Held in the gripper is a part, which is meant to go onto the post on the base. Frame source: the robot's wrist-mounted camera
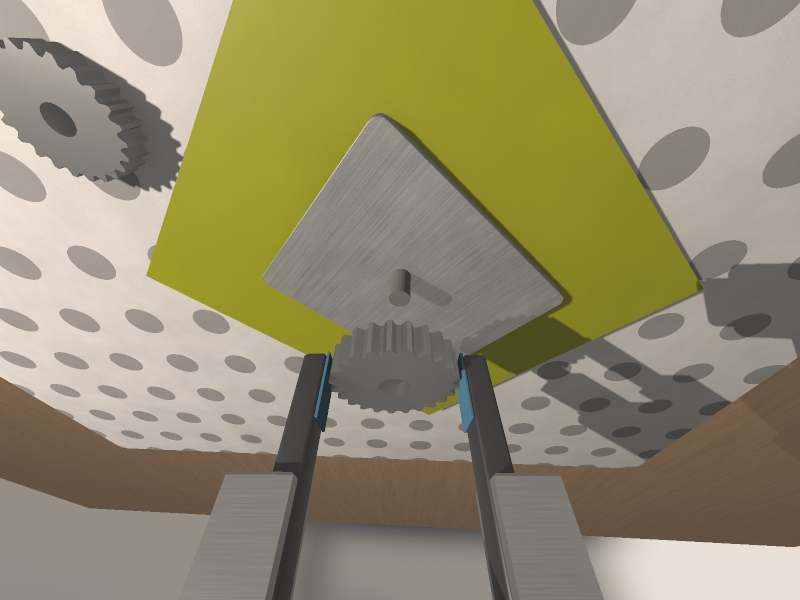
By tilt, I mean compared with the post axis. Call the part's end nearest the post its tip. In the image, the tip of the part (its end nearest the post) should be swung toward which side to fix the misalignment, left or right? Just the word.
right
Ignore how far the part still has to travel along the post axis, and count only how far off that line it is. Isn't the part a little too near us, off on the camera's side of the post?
No
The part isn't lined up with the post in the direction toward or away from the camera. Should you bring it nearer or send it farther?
Nearer
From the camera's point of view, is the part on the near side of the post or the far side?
The far side.
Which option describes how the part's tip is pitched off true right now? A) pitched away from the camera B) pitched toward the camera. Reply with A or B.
B
